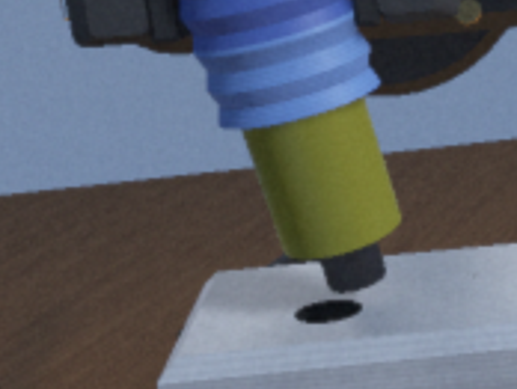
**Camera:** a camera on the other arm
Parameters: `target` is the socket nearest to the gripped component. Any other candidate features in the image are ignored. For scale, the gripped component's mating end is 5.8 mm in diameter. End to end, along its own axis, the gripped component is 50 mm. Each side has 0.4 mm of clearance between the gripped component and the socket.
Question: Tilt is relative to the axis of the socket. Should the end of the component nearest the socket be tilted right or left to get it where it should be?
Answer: left
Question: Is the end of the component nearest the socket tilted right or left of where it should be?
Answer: right
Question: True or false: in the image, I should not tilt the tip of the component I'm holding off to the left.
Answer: False
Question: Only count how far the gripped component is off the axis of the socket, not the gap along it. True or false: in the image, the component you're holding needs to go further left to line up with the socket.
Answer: True
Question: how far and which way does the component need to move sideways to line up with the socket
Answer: 3.2 mm left
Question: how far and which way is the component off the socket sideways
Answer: 3.2 mm right
